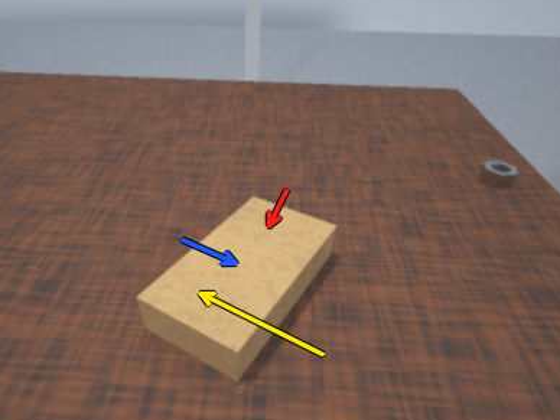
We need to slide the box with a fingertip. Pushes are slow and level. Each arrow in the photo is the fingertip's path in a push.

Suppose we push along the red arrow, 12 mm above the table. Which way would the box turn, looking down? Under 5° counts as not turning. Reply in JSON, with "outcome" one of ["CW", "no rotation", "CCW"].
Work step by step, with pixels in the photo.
The push goes from (286, 190) to (269, 225).
In the photo, it goes mostly down.
The center of mass is at (246, 273).
The push's line passes through the center of mass.
Pushing down, through the center of mass, slides it with almost no turn.
Answer: {"outcome": "no rotation"}
